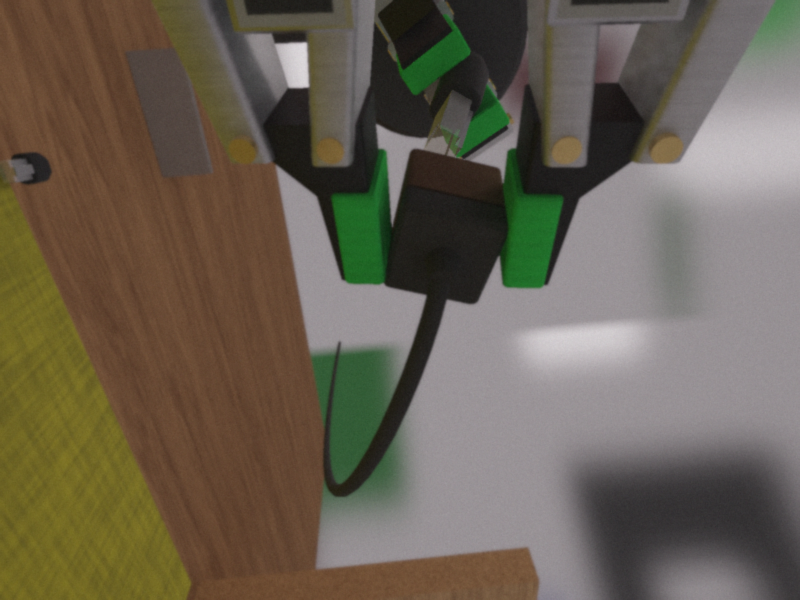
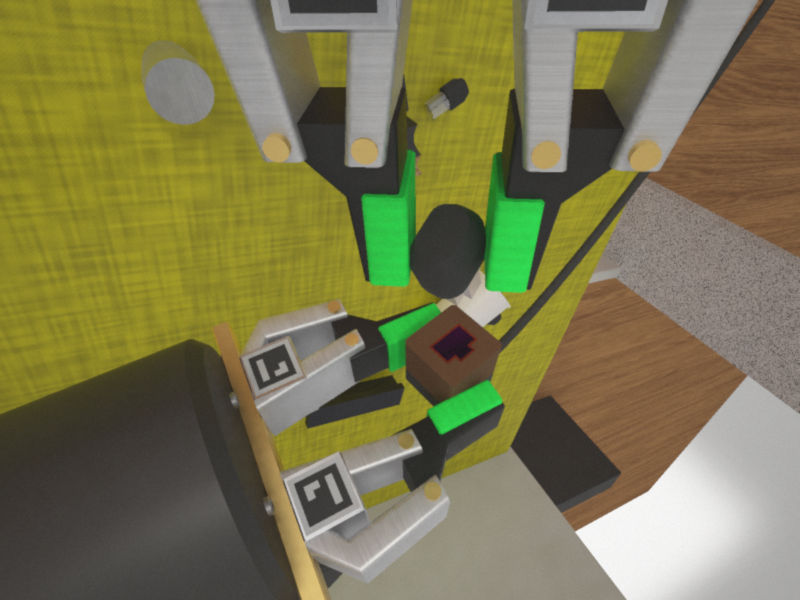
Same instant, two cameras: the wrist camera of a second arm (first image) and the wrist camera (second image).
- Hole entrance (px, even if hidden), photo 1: [444, 199]
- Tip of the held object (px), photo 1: [440, 145]
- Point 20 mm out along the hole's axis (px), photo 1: [445, 160]
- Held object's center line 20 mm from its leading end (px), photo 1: [457, 96]
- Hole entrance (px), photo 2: [453, 343]
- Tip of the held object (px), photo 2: [458, 281]
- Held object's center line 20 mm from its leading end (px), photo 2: [449, 254]
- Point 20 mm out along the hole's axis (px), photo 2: [459, 304]
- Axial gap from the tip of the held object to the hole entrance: 28.5 mm
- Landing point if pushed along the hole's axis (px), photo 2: [450, 340]
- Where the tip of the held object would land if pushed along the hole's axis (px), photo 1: [438, 197]
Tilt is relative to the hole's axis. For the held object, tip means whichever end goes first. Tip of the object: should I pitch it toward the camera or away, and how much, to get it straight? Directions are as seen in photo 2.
Toward, 23.6°
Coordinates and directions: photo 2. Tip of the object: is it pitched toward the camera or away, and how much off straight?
Away, 23.6°
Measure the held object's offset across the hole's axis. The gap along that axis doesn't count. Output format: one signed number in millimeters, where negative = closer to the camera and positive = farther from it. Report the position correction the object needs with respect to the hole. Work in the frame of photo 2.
-0.8
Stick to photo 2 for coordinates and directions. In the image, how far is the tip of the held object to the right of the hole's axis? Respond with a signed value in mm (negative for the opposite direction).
-1.2
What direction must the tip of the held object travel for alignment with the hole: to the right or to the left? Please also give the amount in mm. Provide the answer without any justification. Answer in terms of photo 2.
1.2 mm right
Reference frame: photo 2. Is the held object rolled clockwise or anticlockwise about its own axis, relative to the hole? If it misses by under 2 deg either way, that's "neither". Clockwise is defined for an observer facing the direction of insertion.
Anticlockwise
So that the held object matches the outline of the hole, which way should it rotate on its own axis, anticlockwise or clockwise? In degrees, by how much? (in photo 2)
13.4 deg clockwise
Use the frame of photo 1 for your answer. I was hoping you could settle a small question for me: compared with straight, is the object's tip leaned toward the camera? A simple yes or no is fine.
No
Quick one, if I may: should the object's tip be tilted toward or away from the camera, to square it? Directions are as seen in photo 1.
Toward
